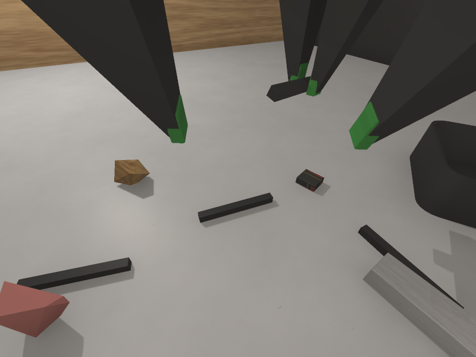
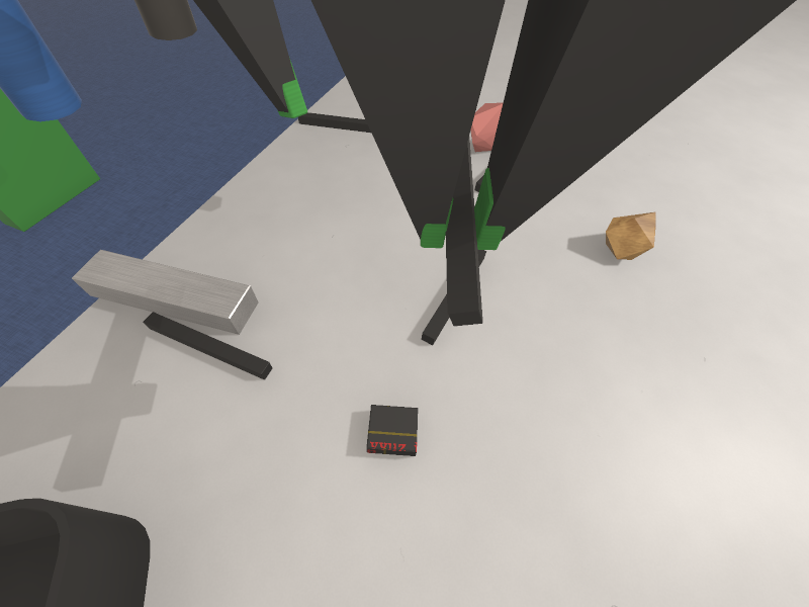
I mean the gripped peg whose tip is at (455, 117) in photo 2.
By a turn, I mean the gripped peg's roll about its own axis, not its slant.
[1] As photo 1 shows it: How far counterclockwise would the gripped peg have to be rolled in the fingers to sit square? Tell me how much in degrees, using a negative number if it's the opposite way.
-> 19.9
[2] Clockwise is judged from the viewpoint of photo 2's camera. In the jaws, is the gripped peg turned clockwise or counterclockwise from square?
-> counterclockwise
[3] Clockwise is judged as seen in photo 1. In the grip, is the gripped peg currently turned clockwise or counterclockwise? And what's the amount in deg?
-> clockwise, 19.9 degrees
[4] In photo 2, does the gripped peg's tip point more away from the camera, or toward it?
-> away
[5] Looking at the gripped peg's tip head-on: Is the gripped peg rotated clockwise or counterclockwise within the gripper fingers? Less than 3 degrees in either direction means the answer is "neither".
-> clockwise
